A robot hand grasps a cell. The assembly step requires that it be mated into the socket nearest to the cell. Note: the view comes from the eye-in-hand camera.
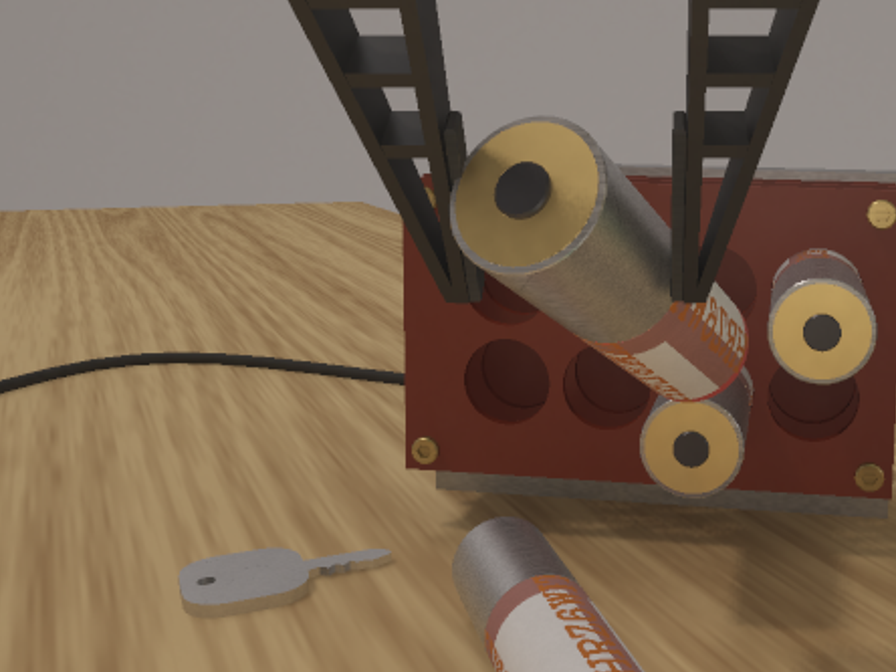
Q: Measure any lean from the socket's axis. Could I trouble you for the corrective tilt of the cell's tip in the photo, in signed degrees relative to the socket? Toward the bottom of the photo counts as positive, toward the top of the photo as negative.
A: -27°
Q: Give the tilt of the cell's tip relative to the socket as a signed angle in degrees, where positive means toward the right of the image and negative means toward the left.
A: +12°
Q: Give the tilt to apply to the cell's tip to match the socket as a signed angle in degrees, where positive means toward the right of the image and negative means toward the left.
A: -12°
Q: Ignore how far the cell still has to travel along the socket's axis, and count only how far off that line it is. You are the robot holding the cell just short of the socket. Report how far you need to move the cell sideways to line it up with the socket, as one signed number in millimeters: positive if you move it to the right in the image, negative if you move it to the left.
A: -1.3 mm
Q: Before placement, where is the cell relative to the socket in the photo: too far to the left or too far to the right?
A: It's too far to the right.
